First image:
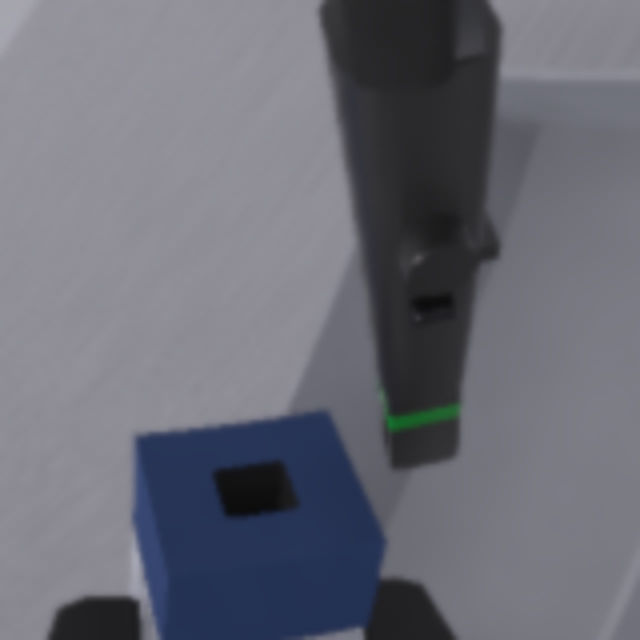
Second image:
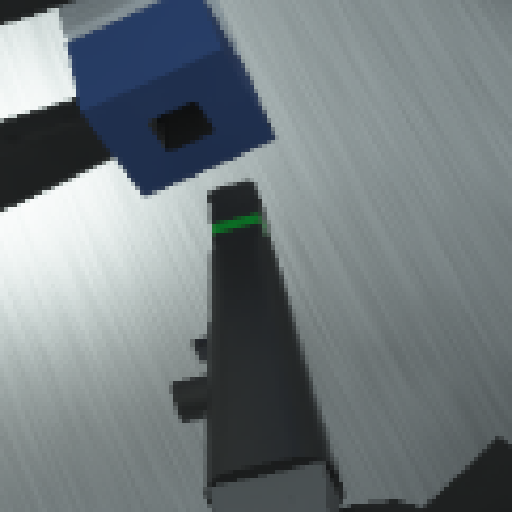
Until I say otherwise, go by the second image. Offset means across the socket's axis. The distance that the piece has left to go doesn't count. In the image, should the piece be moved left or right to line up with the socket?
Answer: Left

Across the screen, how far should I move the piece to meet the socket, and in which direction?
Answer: 2 mm to the left

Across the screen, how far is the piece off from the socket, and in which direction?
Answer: 2 mm to the right

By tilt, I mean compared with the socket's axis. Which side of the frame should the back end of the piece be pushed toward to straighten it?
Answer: Right

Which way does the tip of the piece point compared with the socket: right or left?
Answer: Right

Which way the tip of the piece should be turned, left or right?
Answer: It should be turned to the left.

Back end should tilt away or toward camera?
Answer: away

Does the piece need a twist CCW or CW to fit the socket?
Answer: It needs an 8° twist CCW.

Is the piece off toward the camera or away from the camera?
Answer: away from the camera

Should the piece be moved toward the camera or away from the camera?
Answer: toward the camera

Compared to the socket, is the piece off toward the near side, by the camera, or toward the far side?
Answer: Toward the far side, 10 mm.
